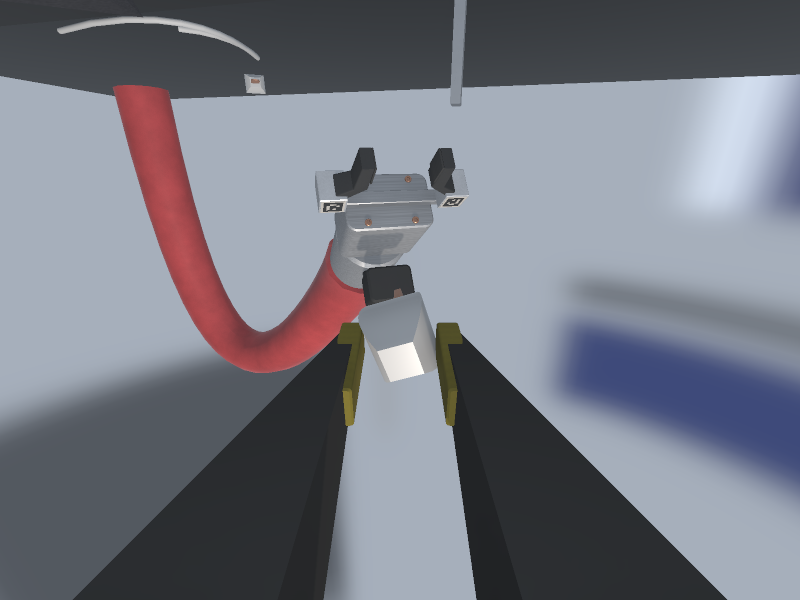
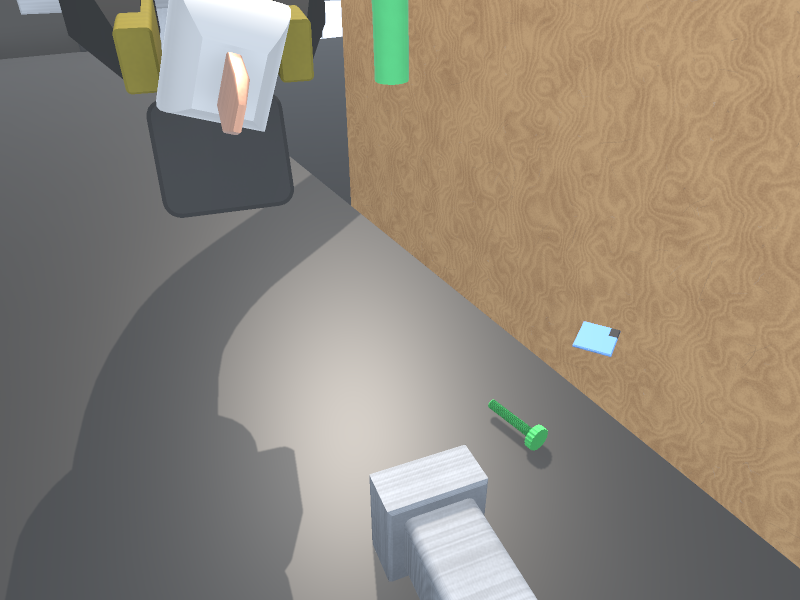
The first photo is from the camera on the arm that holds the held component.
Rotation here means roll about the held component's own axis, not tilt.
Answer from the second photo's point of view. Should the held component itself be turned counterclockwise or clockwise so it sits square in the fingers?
counterclockwise
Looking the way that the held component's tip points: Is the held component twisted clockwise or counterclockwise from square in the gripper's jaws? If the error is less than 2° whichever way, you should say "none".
counterclockwise
